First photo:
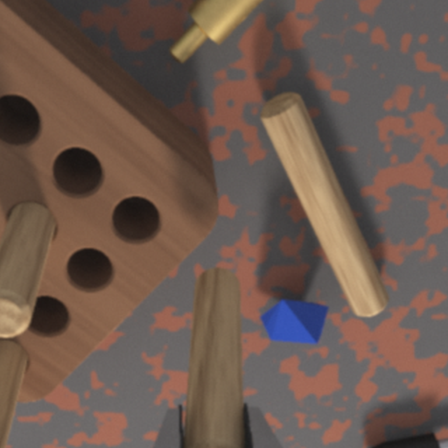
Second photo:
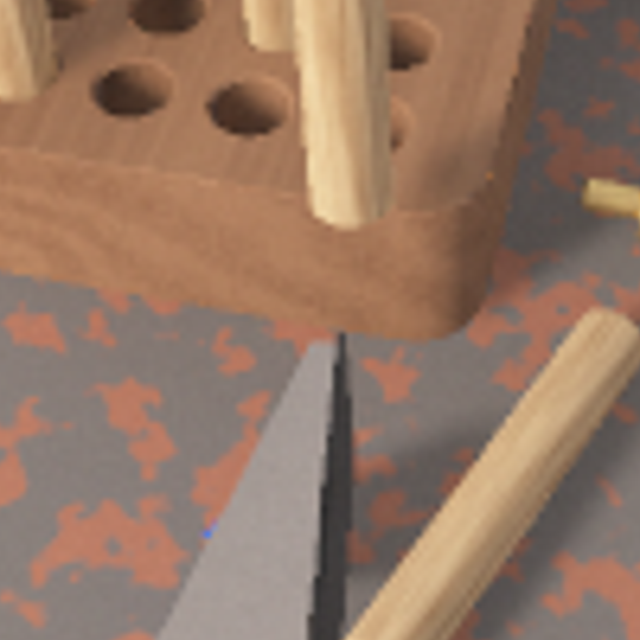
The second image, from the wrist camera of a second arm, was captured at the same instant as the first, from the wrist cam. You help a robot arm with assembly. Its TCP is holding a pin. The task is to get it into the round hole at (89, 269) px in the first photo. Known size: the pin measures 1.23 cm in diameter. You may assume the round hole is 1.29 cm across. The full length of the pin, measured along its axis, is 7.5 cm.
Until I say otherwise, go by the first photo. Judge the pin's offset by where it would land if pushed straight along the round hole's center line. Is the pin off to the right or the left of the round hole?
It's off to the right.
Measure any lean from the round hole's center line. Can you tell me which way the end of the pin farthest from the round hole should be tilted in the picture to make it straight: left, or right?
Right
